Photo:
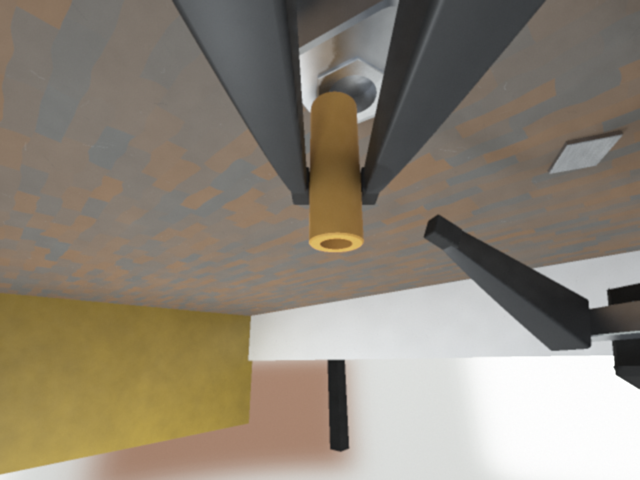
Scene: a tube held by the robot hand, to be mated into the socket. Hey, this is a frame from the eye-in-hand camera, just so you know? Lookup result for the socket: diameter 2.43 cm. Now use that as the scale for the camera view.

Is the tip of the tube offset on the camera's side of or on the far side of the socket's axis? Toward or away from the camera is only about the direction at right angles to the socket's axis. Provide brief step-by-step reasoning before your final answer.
Tip at (333, 110), socket at (352, 96)
Gap along the axis ≈ 4.3 mm
Pushed straight in, it lands at (333, 103)
Its miss has a component of 5.2 px away from the camera
Scale that way ≈ 1.56 px/mm
Offset = 5.2 / 1.56 = 3.3 mm
=> Far side
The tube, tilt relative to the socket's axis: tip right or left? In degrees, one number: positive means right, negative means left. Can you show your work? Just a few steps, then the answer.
Tip at (333, 110)
50 mm back along its center line: (335, 197)
If it were straight, that would be at (337, 196)
The difference has a component of 2.7 px left
At about 2.22 px/mm, that's 2.7 / 2.22 = 1.2 mm
Its back end leans asin(1.2 / 50) = 1° that way, so its tip points right
=> +1
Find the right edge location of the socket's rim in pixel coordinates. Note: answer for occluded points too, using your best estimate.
(376, 93)
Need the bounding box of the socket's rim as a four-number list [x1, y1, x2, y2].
[328, 75, 376, 114]
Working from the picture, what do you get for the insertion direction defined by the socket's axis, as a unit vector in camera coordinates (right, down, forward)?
[-0.02, -0.93, 0.36]
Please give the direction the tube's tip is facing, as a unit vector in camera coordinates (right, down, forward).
[0.00, -0.94, 0.34]
